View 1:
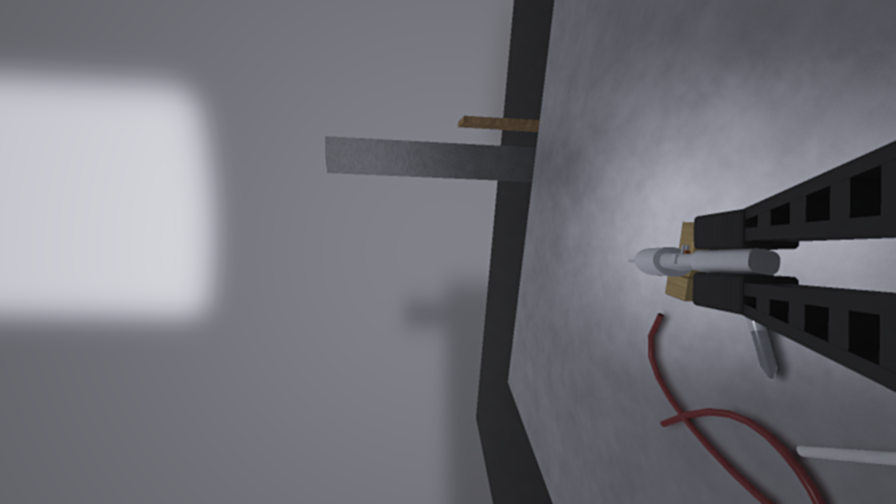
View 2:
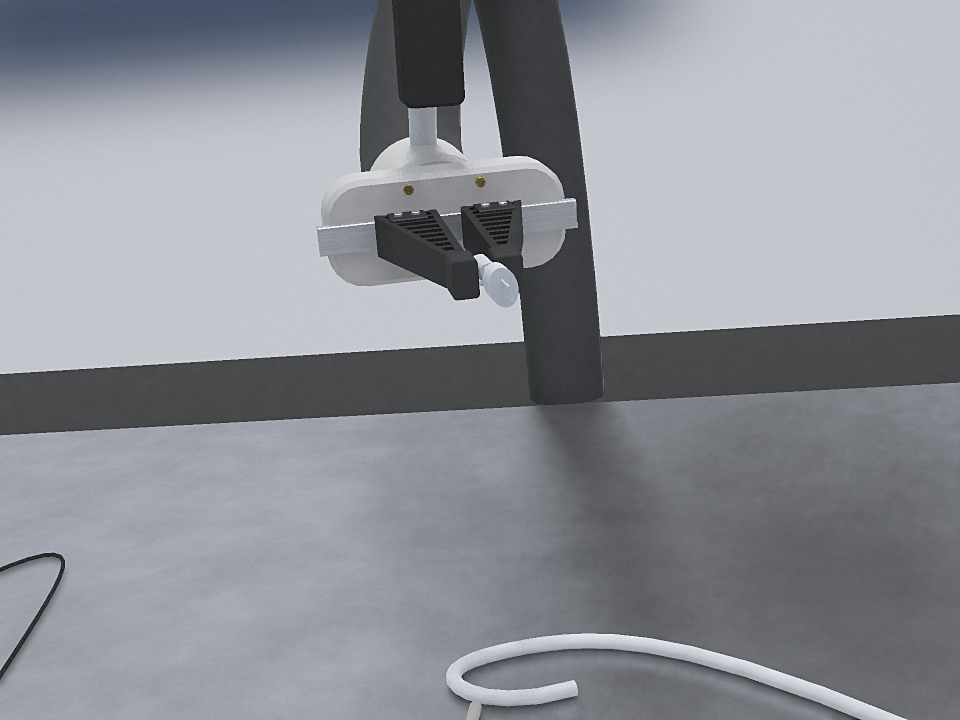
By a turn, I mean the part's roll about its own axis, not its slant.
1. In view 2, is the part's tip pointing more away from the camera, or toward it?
Toward
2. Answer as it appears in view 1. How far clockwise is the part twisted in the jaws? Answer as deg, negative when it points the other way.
10
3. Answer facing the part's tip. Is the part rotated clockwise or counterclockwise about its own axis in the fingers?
Counterclockwise
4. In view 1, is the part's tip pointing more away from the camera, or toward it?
Away
